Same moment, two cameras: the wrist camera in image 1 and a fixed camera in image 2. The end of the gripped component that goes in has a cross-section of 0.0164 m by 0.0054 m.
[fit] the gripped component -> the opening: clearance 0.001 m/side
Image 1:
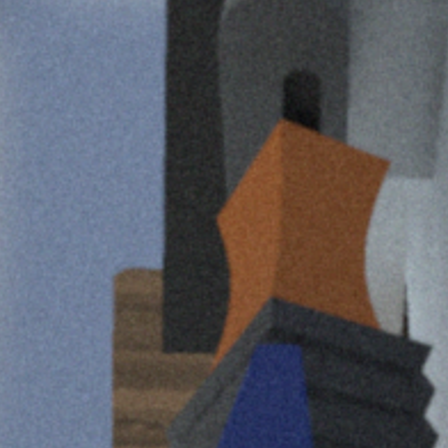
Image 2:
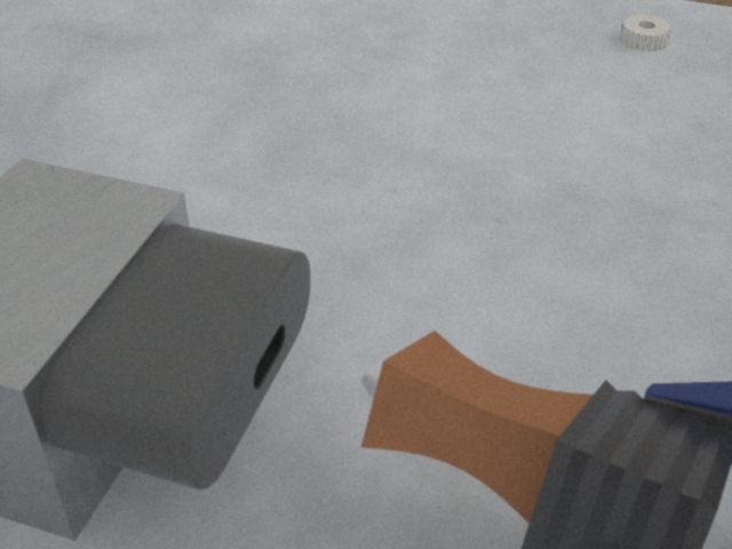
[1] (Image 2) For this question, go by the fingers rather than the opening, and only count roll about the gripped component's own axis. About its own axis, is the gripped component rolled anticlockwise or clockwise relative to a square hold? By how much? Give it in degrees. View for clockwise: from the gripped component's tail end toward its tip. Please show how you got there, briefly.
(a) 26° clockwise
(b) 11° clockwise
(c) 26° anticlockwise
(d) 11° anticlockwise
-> Across its tip, its midline runs from (369, 379) to (372, 367)
Square in the fingers, that would run from (370, 378) to (371, 369)
So it's rolled about 26° clockwise
Answer: a

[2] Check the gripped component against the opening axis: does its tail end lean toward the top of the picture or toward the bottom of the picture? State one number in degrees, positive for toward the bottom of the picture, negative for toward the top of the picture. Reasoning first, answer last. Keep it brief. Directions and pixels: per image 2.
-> Tip at (370, 373)
50 mm back along its center line: (574, 461)
If it were straight, that would be at (586, 427)
The difference has a component of 35.3 px toward the bottom of the picture
At about 4.66 px/mm, that's 35.3 / 4.66 = 7.6 mm
Its tail end leans asin(7.6 / 50) = 9° that way, so its tip points toward the top of the picture
Answer: 9

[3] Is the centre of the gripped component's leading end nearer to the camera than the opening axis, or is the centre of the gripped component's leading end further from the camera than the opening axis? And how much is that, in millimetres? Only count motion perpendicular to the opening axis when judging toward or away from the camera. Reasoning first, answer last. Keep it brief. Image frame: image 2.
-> Image 2: tip at (370, 373), opening at (270, 356)
Image 1: tip at (302, 161), opening at (301, 110)
Let g be the gap along the axis, d the offset away from image 2's camera, and s the offset downward in image 2
s ≈ -1.8 mm
In image 2 it looks 23.7 mm out along the axis: 0.95 g + 0.31 d = 23.7
In image 1 it looks 9.4 mm out along the axis: 0.52 g - 0.61 d + 0.6 s = 9.4
Solving: g = 23.9 mm, d = 3.2 mm
Answer: further, 3.2 mm

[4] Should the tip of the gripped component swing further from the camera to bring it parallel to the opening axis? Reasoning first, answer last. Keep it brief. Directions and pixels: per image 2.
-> If it were straight, the gripped component would be seen about 78° from end-on
It's seen about 70° from end-on
Its tail end leans 78 - 70 = 8° nearer to the camera, so its tip points further from the camera
Answer: no

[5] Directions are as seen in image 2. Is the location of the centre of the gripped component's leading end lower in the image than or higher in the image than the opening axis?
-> higher

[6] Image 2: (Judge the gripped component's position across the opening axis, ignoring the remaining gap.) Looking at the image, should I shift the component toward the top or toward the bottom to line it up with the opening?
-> Shift it toward the bottom of the image.

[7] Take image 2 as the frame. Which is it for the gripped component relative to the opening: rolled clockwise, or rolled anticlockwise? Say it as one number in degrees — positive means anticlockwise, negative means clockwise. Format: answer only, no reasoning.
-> -26

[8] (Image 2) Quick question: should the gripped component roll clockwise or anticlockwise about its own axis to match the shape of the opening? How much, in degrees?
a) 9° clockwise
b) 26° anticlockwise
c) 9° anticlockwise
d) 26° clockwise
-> b
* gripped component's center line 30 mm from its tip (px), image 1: (295, 293)
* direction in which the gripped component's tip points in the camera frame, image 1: [0.02, -0.73, 0.68]
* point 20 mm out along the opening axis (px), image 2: (350, 376)
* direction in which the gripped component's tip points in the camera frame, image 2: [-0.86, -0.33, 0.38]
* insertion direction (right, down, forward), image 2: [-0.95, -0.21, 0.24]
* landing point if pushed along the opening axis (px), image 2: (275, 350)
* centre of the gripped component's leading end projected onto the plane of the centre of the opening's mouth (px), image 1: (307, 96)
